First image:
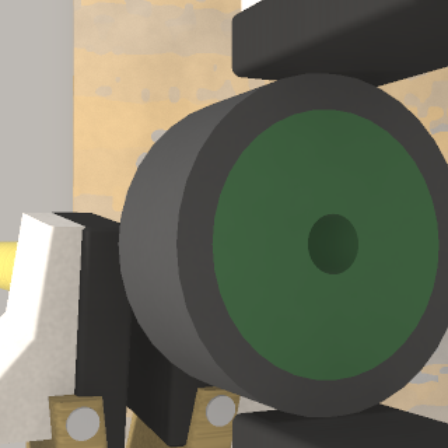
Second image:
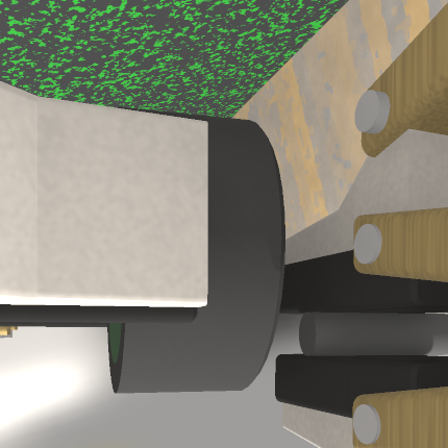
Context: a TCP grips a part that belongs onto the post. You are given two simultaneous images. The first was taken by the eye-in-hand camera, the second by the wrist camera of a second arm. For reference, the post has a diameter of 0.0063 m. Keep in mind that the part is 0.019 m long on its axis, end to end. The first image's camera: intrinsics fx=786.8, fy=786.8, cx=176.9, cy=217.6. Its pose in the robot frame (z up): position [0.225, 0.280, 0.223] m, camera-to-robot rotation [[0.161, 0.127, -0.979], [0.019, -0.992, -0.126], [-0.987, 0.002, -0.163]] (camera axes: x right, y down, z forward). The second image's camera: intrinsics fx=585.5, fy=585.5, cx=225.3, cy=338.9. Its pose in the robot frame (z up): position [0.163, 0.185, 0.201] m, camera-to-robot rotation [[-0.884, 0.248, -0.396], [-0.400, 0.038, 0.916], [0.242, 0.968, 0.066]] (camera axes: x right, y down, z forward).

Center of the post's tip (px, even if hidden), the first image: (153, 283)
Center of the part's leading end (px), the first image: (252, 244)
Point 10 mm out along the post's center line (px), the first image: (183, 286)
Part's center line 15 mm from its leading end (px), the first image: (315, 244)
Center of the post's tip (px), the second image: (307, 334)
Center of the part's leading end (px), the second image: (241, 259)
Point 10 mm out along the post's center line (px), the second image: (240, 333)
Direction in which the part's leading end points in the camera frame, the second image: [0.97, 0.00, 0.26]
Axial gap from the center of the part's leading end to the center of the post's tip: 8.4 mm
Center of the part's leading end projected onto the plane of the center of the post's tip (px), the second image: (293, 261)
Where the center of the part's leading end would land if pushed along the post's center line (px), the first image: (224, 244)

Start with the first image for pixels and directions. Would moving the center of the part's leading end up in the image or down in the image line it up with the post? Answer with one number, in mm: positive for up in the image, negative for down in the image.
-6.1

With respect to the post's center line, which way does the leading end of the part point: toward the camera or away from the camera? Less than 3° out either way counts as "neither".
neither

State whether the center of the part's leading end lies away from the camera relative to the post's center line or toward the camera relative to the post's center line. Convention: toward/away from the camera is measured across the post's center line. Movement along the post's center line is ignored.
Away

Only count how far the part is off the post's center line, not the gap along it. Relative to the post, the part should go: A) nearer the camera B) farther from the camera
A
